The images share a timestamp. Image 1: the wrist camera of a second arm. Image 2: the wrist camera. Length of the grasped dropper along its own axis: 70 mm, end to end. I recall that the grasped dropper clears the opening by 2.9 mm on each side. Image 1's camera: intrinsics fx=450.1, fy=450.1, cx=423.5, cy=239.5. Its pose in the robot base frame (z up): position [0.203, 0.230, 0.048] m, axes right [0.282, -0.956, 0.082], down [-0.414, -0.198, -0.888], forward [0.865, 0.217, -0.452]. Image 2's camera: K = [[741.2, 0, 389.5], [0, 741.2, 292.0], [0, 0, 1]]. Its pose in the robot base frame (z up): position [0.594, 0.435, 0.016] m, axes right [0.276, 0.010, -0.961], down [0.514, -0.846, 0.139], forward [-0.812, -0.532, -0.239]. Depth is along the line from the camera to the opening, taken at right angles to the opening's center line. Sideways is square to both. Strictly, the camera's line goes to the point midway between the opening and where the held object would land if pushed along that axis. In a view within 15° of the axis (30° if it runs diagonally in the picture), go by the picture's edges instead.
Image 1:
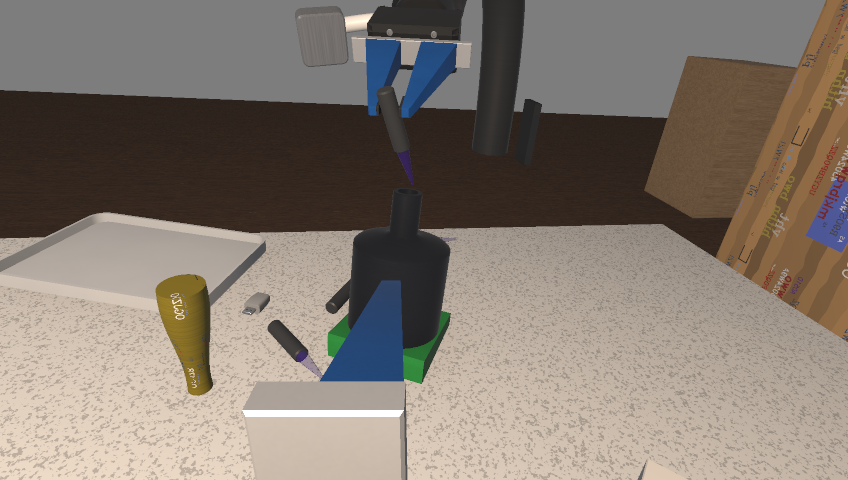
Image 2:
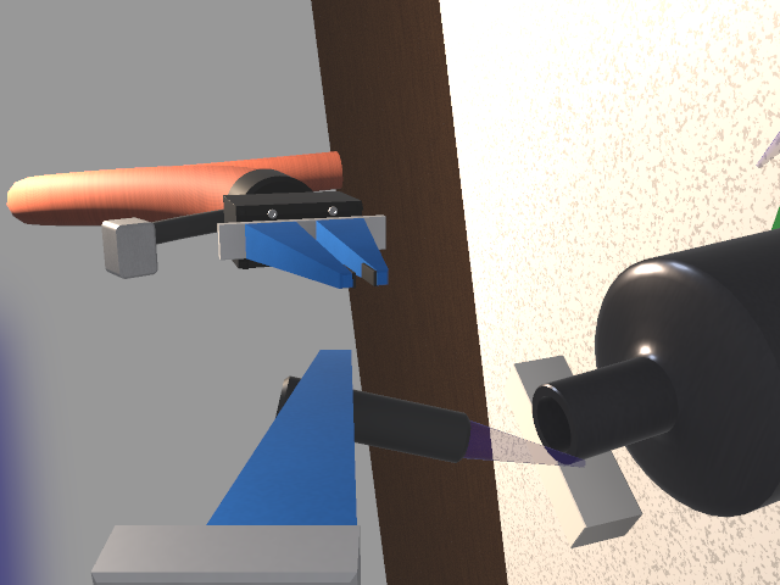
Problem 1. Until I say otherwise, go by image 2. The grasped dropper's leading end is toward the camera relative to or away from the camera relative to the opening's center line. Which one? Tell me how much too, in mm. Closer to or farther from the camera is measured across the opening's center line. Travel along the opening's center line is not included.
Toward, 10.4 mm
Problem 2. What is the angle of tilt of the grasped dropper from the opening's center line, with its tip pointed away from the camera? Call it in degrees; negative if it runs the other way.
-5
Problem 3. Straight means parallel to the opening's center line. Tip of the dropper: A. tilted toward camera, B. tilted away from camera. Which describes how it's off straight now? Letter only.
A
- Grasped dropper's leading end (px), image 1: (412, 184)
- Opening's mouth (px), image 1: (408, 191)
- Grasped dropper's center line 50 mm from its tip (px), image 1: (393, 119)
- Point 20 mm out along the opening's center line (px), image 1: (411, 162)
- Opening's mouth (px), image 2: (553, 424)
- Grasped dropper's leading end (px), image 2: (583, 463)
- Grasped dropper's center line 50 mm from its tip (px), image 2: (369, 418)
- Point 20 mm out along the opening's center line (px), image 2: (481, 447)
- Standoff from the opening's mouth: 1.8 mm
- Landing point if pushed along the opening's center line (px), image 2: (590, 461)
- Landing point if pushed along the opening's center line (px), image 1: (412, 187)
